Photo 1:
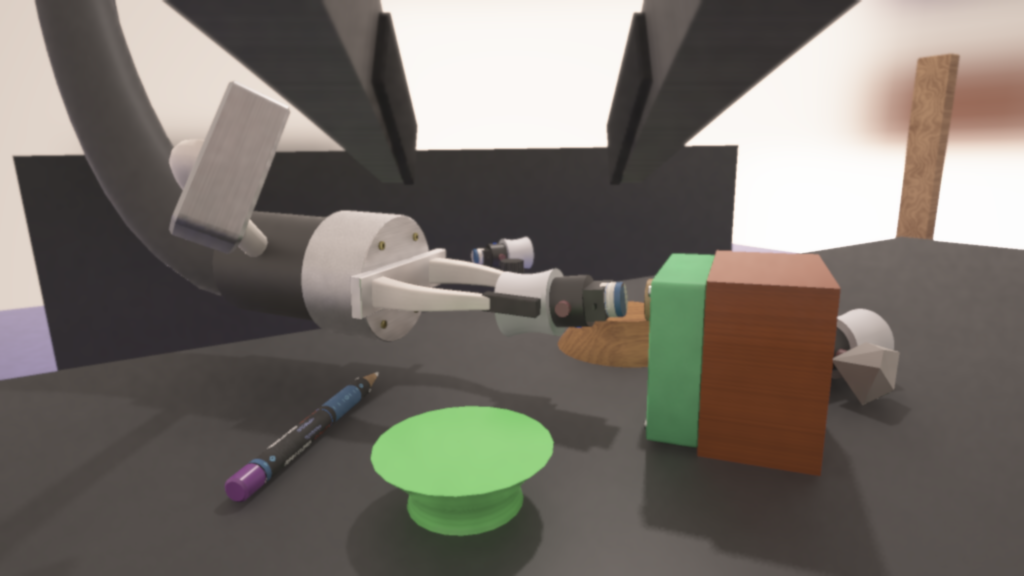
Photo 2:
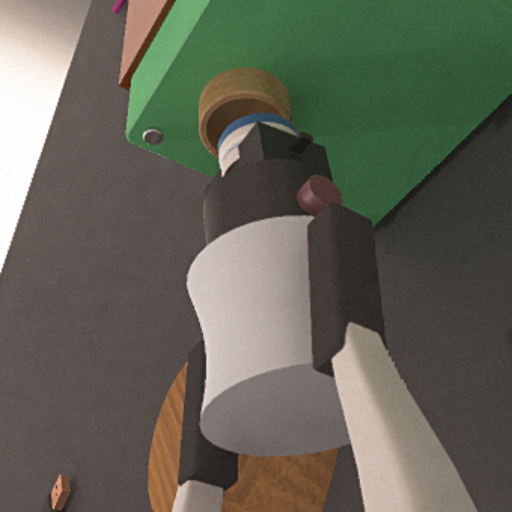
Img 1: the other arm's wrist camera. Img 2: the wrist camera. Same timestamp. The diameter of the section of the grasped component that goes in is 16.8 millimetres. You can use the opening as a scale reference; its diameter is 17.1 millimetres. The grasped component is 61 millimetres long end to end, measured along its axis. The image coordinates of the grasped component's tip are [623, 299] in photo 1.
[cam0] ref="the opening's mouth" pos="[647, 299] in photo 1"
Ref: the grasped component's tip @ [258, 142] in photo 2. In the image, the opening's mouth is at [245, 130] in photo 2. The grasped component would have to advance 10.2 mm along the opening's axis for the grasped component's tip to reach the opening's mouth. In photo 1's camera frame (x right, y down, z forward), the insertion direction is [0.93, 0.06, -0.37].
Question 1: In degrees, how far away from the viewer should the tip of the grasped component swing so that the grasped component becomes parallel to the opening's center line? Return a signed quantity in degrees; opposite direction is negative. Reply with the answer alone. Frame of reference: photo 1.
3
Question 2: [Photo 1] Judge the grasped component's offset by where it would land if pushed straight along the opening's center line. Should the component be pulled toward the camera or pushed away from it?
pushed
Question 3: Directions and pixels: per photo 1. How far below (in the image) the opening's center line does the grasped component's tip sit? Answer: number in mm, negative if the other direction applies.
0.7
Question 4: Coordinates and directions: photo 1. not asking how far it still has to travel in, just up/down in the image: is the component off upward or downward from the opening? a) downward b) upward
a
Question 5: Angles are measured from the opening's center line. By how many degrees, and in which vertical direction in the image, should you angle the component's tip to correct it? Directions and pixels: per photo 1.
6° down
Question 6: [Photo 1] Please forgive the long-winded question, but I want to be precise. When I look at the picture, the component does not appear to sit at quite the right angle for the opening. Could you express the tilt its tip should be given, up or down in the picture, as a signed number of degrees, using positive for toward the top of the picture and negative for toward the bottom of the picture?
-6°
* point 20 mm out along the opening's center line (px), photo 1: [606, 296]
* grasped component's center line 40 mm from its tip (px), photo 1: [545, 302]
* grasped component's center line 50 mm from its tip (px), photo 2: [294, 356]
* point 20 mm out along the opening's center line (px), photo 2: [247, 196]
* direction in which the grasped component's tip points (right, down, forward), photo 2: [-0.13, -0.84, 0.53]
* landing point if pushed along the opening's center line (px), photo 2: [257, 110]
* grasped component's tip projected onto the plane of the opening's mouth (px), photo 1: [645, 301]
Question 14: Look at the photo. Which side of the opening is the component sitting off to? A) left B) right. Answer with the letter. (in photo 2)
B
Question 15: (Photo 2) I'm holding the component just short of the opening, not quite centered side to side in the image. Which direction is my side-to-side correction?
Leftward.
